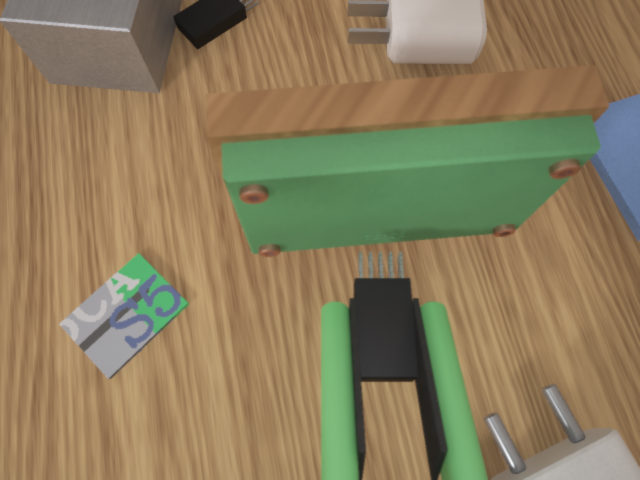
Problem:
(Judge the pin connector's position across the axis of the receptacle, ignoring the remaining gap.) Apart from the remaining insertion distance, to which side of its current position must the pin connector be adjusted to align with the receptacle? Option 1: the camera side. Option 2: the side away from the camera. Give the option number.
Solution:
2
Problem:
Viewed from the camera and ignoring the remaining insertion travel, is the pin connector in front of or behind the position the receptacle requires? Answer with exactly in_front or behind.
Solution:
in_front
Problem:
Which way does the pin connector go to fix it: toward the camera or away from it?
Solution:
Away from the camera, 8 mm.
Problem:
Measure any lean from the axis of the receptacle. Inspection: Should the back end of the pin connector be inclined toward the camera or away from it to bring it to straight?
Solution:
The back end should be inclined 4.7° away from the camera.
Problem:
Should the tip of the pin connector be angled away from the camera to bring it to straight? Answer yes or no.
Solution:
no
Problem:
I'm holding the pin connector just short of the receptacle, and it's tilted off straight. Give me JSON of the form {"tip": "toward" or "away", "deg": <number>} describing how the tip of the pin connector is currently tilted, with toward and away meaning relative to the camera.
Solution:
{"tip": "away", "deg": 4.7}
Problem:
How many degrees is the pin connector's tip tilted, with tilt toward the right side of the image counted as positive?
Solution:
4.5°
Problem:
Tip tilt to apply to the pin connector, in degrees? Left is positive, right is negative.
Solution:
+4.5°
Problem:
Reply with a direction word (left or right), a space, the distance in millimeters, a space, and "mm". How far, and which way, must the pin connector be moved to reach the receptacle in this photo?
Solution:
right 2 mm
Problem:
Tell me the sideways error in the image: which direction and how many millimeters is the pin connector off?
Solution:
Left, 2 mm
